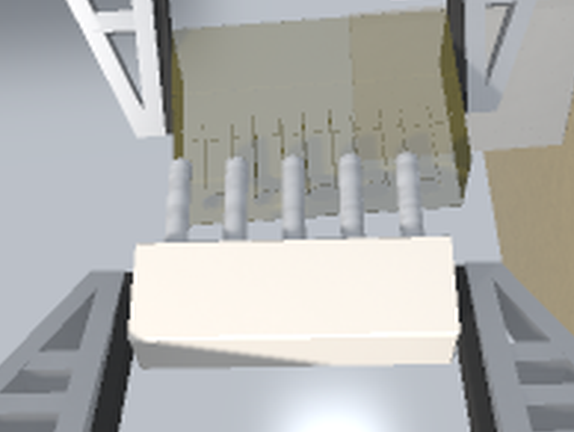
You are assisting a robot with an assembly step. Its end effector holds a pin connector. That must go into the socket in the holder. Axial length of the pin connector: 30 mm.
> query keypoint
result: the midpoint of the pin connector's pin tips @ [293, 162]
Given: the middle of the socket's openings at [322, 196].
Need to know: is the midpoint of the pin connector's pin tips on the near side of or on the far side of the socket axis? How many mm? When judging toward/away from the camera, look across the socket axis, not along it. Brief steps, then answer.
Leading end at [293, 162], socket at [322, 196]
Gap along the axis ≈ 2.7 mm
Pushed straight in, it lands at [292, 146]
Its miss has a component of 51.8 px to the near side
Scale that way ≈ 3.74 px/mm
Offset = 51.8 / 3.74 = 13.9 mm
Answer: Near side, 13.9 mm
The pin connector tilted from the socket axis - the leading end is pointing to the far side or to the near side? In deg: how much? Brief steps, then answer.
If it were straight, the pin connector would be seen about 56° from end-on
It's seen about 54° from end-on
Its rear end leans 56 - 54 = 2° to the near side, so its leading end points to the far side
Answer: Far side, 2°
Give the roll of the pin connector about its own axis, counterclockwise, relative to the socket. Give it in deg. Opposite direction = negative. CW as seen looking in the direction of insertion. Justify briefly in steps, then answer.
Across its leading end, its midline runs from [170, 165] to [417, 159]
Matched to the socket, that would run from [170, 165] to [417, 159]
So it's rolled about 0°
Answer: 0
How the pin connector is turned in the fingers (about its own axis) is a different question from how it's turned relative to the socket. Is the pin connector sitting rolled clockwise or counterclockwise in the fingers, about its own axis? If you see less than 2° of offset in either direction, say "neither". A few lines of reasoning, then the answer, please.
Across its leading end, its midline runs from [170, 165] to [417, 159]
Square in the fingers, that would run from [170, 165] to [417, 159]
So it's rolled about 0°
Answer: neither
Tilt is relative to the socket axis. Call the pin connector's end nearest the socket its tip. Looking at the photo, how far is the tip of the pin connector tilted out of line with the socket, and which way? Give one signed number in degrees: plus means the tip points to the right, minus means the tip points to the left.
3°
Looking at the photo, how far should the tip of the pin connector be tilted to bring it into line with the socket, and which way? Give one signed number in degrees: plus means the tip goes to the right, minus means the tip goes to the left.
-3°
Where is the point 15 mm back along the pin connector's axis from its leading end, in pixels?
[293, 253]
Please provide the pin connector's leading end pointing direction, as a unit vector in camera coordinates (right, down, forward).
[0.00, -0.88, 0.47]
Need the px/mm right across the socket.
6.4
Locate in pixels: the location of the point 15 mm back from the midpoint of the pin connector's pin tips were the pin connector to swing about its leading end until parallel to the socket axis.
[300, 254]
